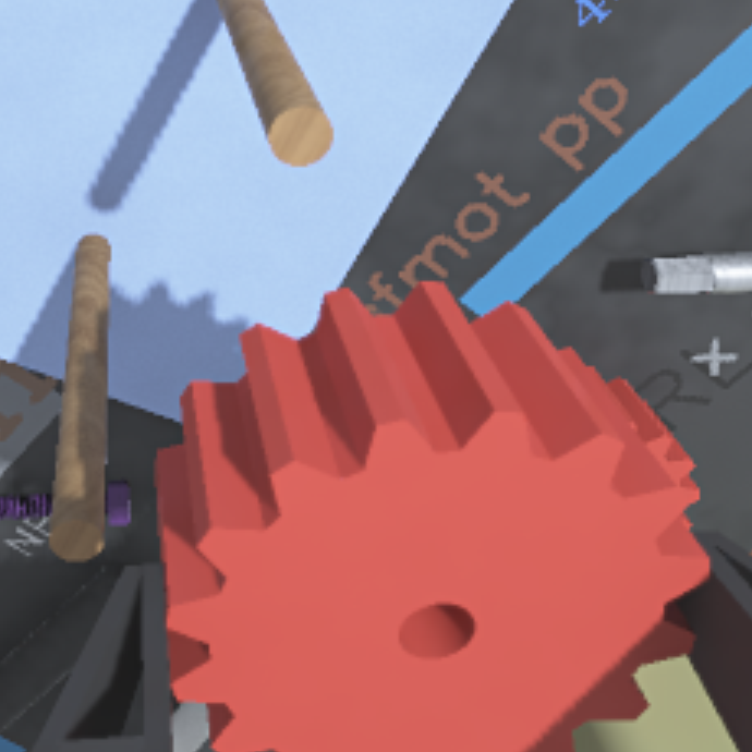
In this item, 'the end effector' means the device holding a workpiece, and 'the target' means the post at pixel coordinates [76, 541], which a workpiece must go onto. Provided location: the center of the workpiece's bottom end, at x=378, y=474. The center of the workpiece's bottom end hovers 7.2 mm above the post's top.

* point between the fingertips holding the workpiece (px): x=418, y=588
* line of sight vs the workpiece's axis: 45°
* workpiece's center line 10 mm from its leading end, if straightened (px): x=407, y=556
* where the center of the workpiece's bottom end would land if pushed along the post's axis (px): x=361, y=424

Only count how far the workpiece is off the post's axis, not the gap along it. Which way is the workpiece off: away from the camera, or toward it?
toward
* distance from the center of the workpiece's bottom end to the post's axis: 33.5 mm
